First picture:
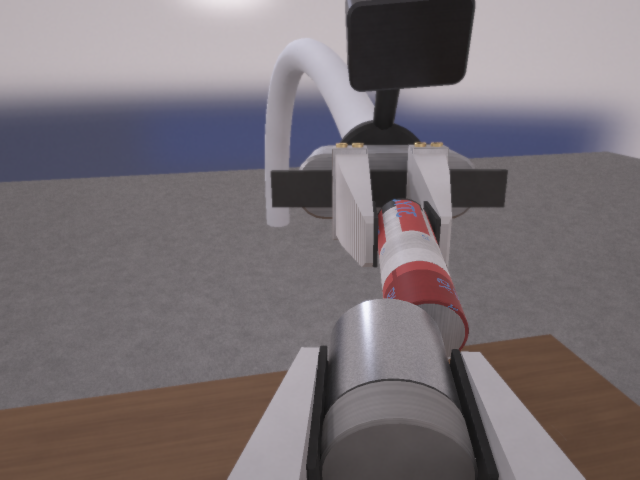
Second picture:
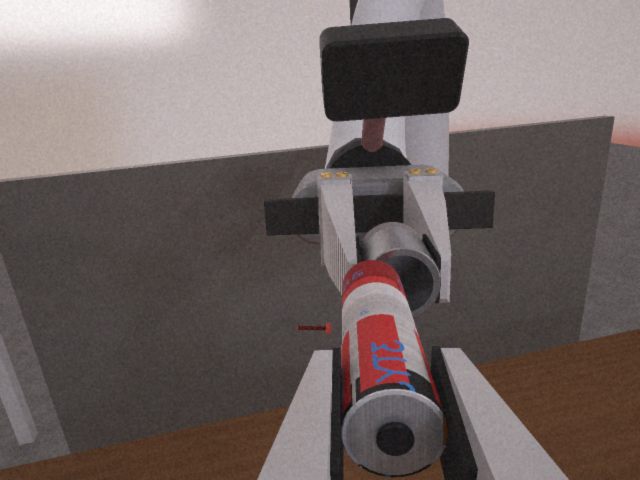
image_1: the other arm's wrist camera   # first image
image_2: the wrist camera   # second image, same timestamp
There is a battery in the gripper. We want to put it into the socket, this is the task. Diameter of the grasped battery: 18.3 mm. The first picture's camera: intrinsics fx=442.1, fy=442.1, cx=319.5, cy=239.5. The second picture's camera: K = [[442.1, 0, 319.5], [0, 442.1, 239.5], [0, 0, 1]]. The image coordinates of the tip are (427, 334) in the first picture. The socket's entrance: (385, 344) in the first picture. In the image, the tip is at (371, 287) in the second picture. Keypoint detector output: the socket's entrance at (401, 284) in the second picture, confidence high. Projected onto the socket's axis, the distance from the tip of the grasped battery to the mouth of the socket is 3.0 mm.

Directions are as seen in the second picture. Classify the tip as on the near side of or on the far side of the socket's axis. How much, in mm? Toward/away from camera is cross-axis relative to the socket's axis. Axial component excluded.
2.7 mm to the near side

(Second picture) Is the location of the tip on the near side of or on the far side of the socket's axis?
Near side
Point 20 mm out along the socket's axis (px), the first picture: (380, 295)
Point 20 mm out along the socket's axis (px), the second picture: (410, 313)
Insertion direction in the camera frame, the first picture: [-0.08, 0.43, -0.90]
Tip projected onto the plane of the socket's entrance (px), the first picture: (429, 342)
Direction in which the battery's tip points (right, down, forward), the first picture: [-0.07, 0.43, -0.90]
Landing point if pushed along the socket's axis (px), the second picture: (371, 283)
